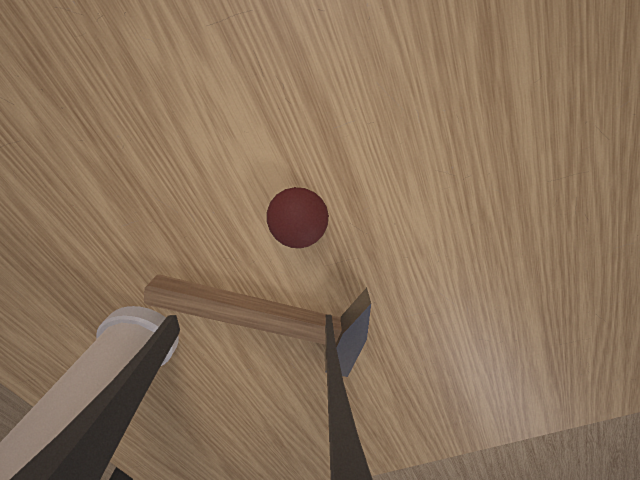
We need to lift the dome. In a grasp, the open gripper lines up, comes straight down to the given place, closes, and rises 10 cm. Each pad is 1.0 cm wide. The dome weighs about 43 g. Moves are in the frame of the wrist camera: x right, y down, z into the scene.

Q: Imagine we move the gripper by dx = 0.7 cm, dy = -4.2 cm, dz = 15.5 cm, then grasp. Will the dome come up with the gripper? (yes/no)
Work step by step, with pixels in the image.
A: Open fingertips: (264, 233) and (329, 233)
Their height above the table: 2.2 cm
Way in: clear.
The fingers overlap it by 1.1 cm from their tips.
They meet a corner or a slope.
That's too steep for friction to hold.
Answer: no

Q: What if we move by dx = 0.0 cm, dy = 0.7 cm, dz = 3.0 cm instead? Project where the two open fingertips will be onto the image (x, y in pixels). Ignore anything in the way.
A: (206, 317) and (324, 317)

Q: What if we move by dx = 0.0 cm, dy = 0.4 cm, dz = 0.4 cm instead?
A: (182, 328) and (325, 328)

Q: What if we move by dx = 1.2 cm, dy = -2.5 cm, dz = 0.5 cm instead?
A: (209, 265) and (350, 265)

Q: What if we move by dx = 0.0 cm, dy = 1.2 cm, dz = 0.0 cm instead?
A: (178, 348) and (325, 347)
